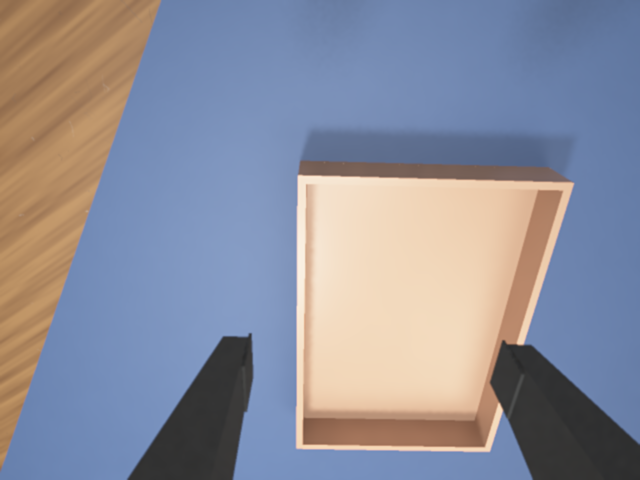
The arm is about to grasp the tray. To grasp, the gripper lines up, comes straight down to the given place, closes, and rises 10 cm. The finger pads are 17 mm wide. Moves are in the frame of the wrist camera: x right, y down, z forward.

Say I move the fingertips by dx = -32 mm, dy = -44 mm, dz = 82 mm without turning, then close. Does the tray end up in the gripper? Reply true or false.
false
